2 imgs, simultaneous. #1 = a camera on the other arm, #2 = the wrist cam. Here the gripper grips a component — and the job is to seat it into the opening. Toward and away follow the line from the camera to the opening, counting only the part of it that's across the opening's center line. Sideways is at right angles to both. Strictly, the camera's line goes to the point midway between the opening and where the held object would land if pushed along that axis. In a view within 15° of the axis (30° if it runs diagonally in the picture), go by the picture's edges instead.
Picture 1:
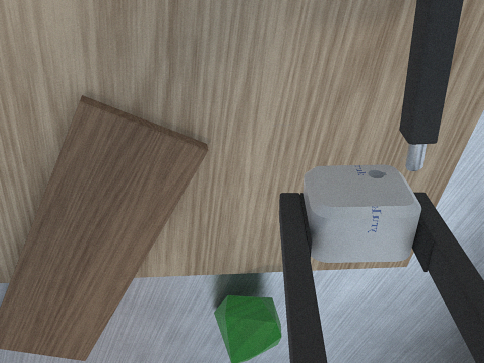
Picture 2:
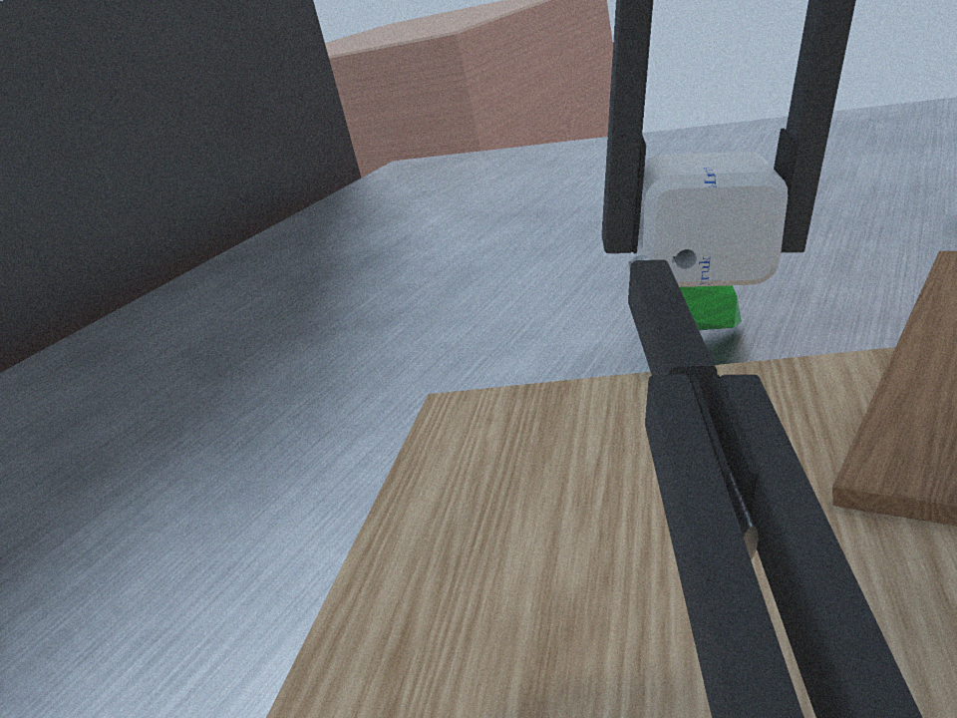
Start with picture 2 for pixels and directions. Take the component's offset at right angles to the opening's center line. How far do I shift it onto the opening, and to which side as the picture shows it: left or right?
8.3 mm to the right

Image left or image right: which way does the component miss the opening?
Image left

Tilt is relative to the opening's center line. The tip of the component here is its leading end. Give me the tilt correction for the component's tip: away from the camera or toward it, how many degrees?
Away from the camera, 3°

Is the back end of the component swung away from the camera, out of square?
Yes

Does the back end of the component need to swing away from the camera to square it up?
No
